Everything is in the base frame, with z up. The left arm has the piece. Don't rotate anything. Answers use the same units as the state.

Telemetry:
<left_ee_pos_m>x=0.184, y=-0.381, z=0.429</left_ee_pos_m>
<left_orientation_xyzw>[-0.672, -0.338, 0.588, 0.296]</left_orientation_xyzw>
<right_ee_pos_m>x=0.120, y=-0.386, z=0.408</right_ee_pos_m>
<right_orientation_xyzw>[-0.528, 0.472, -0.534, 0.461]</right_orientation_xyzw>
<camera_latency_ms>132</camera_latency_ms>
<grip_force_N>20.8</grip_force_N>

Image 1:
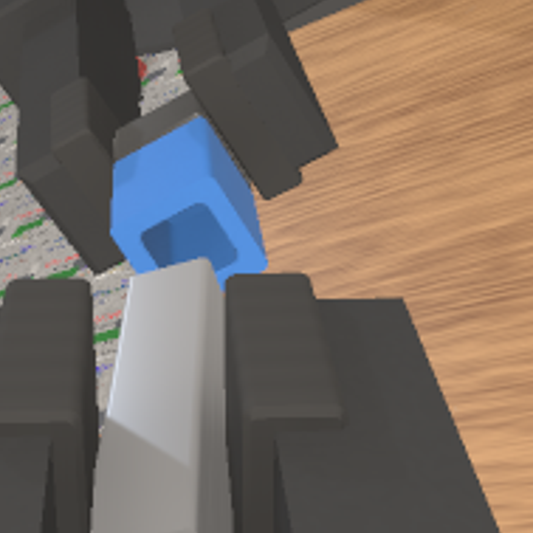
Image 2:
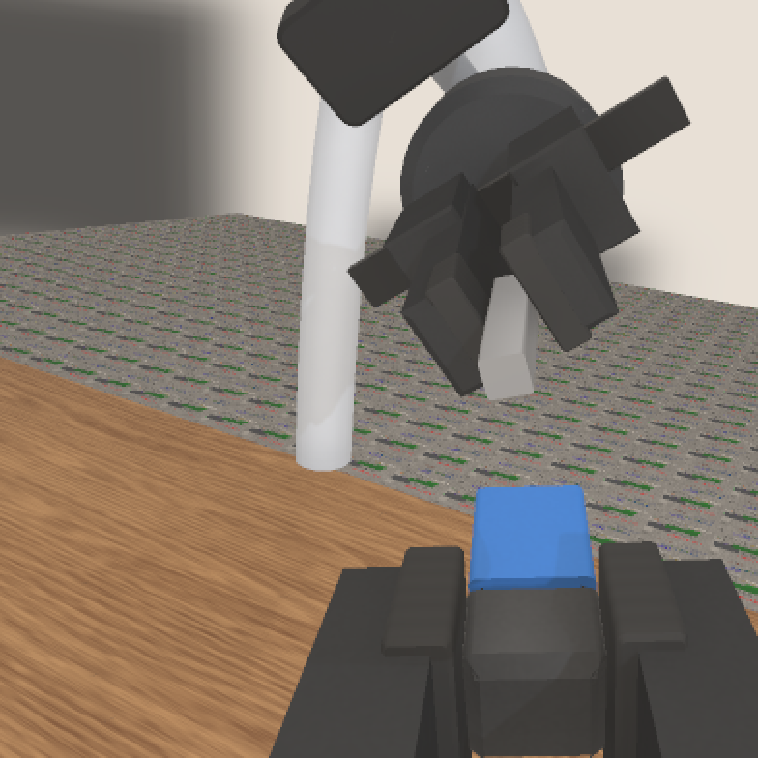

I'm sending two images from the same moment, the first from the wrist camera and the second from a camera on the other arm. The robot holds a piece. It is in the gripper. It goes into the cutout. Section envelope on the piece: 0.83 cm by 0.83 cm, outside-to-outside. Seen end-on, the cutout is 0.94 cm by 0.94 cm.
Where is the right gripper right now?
x=0.120, y=-0.386, z=0.408
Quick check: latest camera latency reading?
132 ms
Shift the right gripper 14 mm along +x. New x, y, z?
x=0.134, y=-0.386, z=0.408
